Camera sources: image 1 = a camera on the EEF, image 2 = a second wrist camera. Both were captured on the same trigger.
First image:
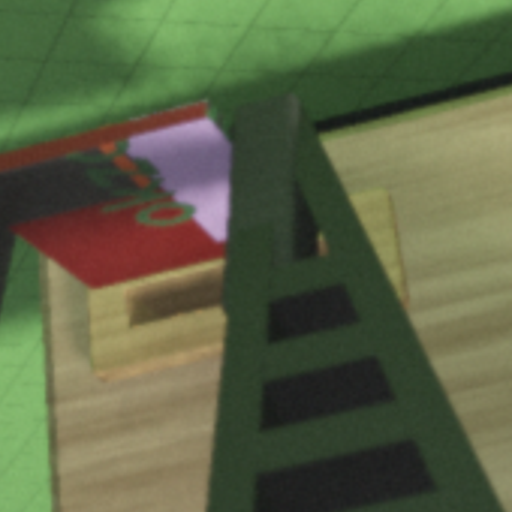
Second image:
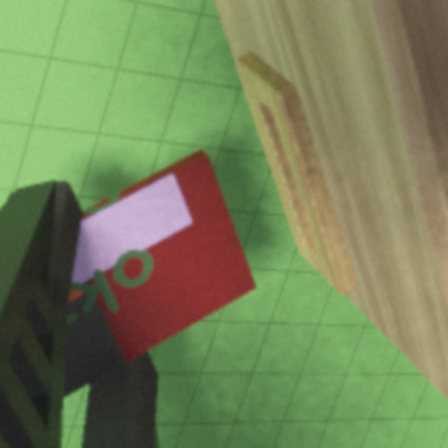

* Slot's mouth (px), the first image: [239, 280]
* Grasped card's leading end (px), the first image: [200, 255]
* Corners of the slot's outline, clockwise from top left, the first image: [124, 288], [351, 233], [357, 271], [127, 327]
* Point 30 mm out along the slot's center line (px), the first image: [138, 186]
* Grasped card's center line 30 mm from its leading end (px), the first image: [87, 150]
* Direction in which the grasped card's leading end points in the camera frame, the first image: [0.22, 0.47, 0.85]
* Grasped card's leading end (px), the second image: [230, 220]
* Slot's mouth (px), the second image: [289, 181]
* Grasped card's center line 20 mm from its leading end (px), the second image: [99, 292]
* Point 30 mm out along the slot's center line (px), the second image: [94, 288]
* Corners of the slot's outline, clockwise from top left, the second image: [256, 98], [271, 111], [319, 259], [305, 244]
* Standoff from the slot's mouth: 10 mm
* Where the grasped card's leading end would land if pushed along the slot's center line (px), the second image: [291, 187]
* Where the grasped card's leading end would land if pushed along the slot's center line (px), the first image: [230, 282]
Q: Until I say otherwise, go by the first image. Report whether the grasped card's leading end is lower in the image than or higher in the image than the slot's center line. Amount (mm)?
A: 0 mm
